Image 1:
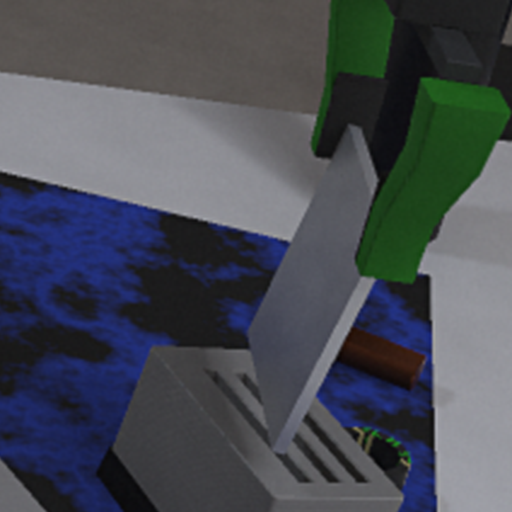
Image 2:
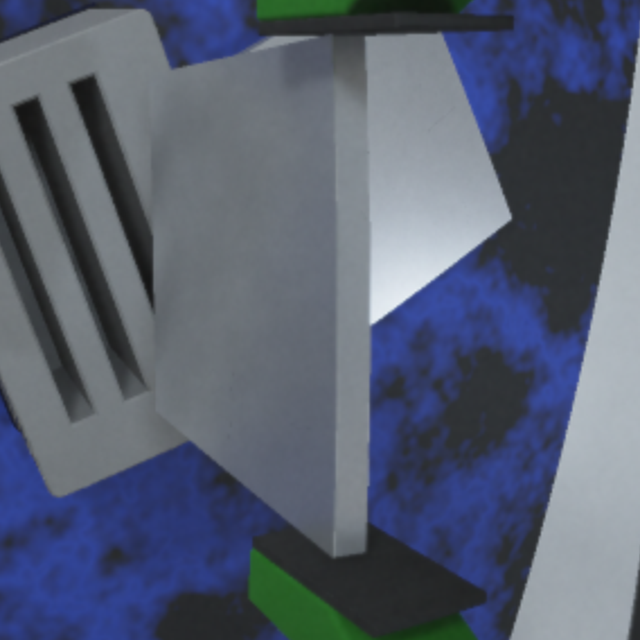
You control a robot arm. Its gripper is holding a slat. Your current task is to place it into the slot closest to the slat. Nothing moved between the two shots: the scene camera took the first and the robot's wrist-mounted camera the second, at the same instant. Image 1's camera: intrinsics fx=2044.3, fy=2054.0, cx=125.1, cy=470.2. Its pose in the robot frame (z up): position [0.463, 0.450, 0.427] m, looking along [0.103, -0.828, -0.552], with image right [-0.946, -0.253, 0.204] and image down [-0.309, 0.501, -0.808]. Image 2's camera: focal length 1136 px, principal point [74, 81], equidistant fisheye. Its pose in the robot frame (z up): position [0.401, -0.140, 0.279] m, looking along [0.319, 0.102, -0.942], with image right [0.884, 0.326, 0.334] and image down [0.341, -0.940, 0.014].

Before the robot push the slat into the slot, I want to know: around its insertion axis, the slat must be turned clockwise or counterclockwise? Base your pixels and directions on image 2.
Counterclockwise
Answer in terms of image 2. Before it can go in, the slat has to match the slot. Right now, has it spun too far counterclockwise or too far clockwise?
clockwise
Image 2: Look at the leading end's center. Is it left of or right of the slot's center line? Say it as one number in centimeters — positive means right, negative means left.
0.17
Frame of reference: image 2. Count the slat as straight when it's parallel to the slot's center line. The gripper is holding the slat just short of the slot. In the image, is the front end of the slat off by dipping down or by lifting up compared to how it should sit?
down
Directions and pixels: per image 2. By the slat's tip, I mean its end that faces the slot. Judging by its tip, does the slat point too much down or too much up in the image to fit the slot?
down
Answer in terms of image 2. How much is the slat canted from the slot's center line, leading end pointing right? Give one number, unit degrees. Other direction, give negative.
1
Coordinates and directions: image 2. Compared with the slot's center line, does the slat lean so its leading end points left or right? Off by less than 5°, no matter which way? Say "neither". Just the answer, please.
neither
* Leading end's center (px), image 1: [264, 391]
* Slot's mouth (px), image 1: [256, 423]
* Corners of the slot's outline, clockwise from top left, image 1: [204, 369], [217, 369], [312, 481], [299, 481]
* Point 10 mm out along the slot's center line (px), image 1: [267, 398]
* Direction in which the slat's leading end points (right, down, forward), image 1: [-0.35, 0.74, 0.57]
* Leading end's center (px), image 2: [164, 244]
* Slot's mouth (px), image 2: [138, 232]
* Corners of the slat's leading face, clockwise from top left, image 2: [149, 74], [171, 74], [177, 408], [155, 410]
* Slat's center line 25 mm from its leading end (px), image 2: [203, 256]
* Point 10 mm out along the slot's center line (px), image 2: [152, 242]
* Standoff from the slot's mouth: 1.23 cm
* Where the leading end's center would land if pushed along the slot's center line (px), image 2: [146, 232]
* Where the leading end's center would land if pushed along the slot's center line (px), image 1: [252, 422]
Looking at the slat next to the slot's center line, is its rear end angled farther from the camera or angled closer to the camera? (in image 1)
Closer
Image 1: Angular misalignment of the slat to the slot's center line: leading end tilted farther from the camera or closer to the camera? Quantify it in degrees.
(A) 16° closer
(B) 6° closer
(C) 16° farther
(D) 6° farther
D
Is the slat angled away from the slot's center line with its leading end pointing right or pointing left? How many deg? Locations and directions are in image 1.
3° left
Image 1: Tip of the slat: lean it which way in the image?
Right
